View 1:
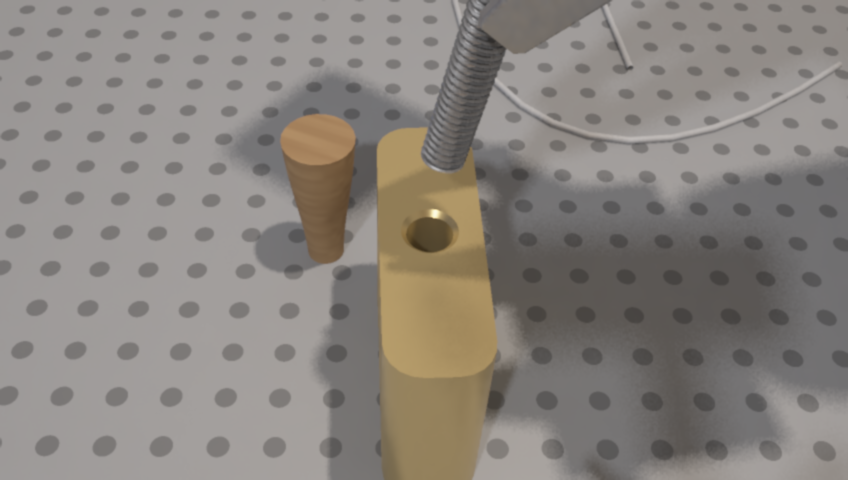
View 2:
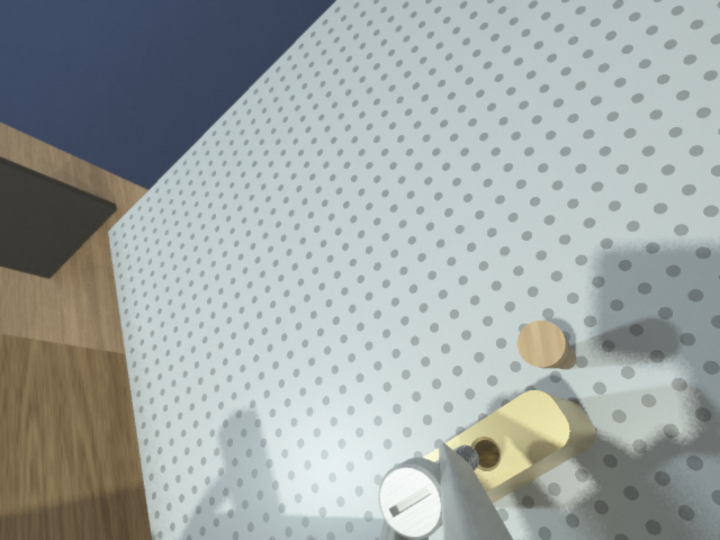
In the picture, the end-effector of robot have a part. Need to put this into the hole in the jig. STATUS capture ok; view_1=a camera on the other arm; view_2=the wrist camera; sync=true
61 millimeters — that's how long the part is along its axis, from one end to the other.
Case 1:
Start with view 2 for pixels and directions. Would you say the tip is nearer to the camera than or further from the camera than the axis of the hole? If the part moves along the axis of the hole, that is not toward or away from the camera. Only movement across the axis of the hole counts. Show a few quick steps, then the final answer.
View 2: tip at x=466, y=458, hole at x=485, y=453
View 1: tip at x=442, y=158, hole at x=429, y=230
Let g be the gap along the axis, d the offset away from view 2's camera, and s the offset downward in view 2
s ≈ 1.4 mm
In view 2 it looks 7.0 mm out along the axis: 0.34 g + 0.94 d - 0.01 s = 7.0
In view 1 it looks 15.5 mm out along the axis: 0.66 g - 0.71 d - 0.25 s = 15.5
Solving: g = 23.1 mm, d = -0.9 mm
Answer: Nearer
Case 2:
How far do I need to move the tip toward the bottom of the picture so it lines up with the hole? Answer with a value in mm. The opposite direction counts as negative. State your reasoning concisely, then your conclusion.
Tip at x=466, y=458, hole at x=485, y=453
Gap along the axis ≈ 23.1 mm
Pushed straight in, it lands at x=487, y=457
Its miss has a component of 3.6 px toward the bottom of the picture
Scale that way ≈ 2.62 px/mm
Offset = 3.6 / 2.62 = 1.4 mm
Answer: -1.4
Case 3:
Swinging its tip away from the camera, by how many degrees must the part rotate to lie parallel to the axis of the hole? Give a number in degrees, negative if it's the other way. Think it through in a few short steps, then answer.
Tip at x=466, y=458
50 mm back along its center line: x=422, y=491
If it were straight, that would be at x=401, y=461
The difference has a component of 17.1 px nearer to the camera
At about 3.08 px/mm, that's 17.1 / 3.08 = 5.6 mm
Its back end leans asin(5.6 / 50) = 6° that way, so its tip points further from the camera
Answer: -6
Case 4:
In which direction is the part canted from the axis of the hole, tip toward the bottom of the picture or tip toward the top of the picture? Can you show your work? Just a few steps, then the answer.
Tip at x=466, y=458
50 mm back along its center line: x=422, y=491
If it were straight, that would be at x=401, y=461
The difference has a component of 31.0 px toward the bottom of the picture
At about 3.75 px/mm, that's 31.0 / 3.75 = 8.3 mm
Its back end leans asin(8.3 / 50) = 10° that way, so its tip points toward the top of the picture
Answer: Up
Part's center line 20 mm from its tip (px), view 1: x=467, y=84
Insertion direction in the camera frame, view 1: [-0.04, 0.65, 0.76]
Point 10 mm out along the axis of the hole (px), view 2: x=476, y=454
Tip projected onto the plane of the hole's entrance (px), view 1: x=436, y=230
